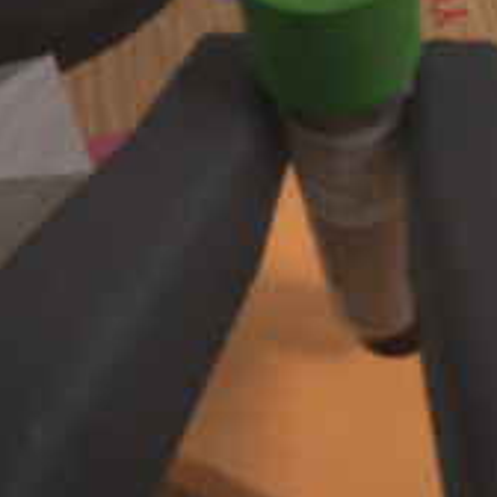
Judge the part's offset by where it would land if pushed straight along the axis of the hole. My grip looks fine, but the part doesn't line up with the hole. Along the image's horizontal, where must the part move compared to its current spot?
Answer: To the right of it.
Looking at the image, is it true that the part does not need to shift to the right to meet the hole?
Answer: No
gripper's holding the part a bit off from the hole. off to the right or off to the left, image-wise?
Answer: to the left
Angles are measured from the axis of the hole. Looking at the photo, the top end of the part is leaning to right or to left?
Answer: left
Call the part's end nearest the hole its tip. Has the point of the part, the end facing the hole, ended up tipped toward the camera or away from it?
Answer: Away from it
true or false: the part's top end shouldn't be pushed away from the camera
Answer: false
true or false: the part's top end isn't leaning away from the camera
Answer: true
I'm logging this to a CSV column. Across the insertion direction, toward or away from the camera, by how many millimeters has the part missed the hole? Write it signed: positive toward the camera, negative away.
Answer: 2.9
